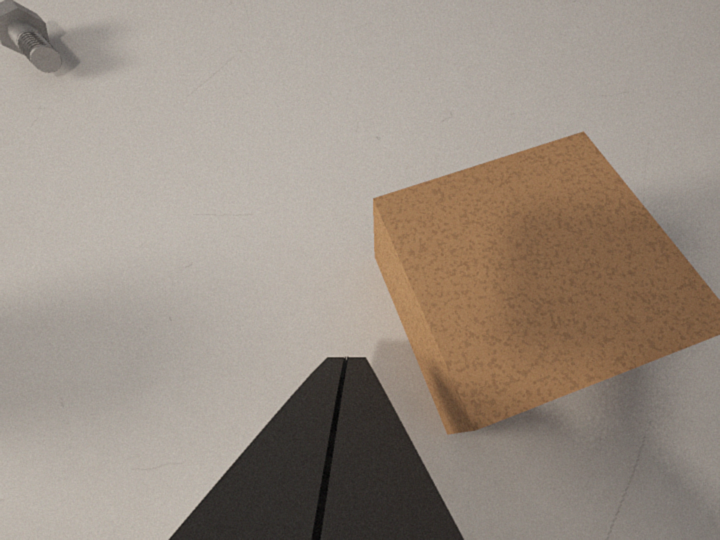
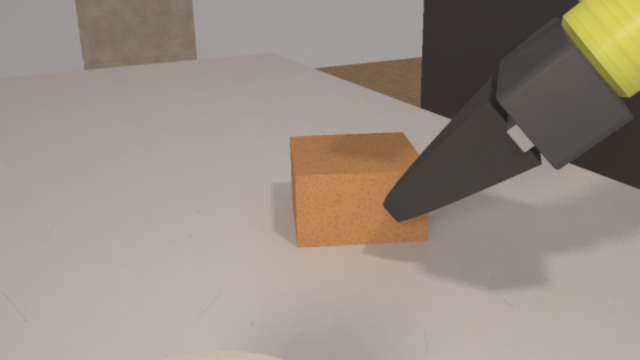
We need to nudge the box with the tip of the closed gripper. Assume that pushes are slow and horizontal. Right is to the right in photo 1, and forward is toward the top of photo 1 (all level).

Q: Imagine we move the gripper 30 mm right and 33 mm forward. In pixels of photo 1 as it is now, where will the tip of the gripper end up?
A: (432, 277)

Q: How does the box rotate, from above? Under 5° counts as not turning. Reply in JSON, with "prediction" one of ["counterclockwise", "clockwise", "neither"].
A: {"prediction": "clockwise"}

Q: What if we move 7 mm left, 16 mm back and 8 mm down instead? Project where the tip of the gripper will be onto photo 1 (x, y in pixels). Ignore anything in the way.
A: (327, 427)

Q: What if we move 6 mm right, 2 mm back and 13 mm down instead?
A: (368, 385)
